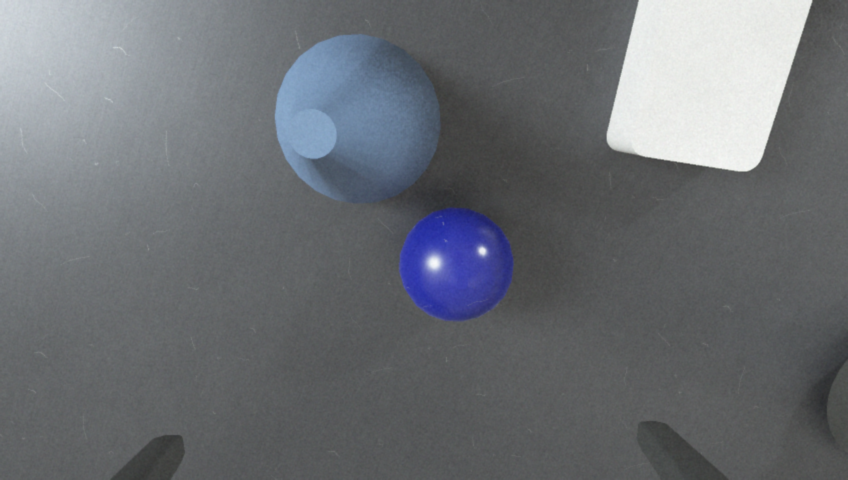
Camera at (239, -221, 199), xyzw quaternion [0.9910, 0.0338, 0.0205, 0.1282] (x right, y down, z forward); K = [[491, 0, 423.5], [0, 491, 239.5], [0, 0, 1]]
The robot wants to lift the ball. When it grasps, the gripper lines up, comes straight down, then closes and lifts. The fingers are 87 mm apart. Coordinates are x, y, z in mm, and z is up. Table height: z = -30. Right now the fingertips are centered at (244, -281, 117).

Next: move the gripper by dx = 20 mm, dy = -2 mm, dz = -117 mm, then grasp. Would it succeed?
Yes.

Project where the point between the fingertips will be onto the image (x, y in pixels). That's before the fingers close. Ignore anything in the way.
(456, 267)

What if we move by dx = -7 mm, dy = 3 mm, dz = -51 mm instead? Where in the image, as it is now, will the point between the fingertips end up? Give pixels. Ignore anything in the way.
(389, 314)

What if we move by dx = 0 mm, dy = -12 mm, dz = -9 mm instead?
(409, 461)
